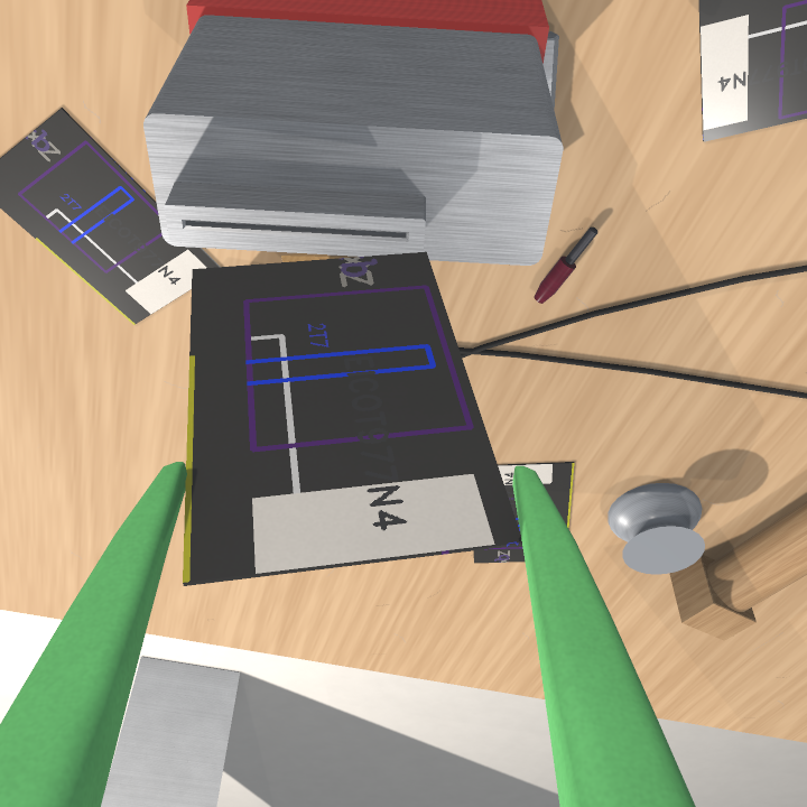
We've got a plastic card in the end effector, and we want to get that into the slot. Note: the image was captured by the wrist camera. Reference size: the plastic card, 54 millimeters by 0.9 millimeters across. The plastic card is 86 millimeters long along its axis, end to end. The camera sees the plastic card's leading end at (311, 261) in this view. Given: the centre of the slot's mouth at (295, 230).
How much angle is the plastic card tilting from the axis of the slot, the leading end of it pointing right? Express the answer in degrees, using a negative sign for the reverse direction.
-10

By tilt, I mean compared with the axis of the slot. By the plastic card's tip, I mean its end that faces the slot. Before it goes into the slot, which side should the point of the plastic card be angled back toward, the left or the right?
It should be angled back toward the right.

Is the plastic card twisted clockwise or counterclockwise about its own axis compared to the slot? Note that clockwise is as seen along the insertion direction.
Counterclockwise

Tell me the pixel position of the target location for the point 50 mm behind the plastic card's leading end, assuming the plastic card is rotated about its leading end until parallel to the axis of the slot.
(285, 413)

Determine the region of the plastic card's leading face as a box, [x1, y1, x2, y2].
[198, 251, 420, 271]

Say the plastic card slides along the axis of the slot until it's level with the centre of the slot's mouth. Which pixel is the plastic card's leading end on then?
(318, 223)

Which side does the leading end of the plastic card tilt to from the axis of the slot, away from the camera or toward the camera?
Away

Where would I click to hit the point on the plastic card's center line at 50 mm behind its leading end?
(333, 408)

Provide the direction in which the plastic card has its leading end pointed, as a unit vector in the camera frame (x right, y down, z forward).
[-0.16, -0.68, 0.72]

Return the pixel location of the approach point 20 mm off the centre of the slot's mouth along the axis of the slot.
(286, 278)

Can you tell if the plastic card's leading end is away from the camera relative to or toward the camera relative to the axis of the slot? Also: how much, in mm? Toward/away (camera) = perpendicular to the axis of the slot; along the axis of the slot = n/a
Toward, 3.4 mm
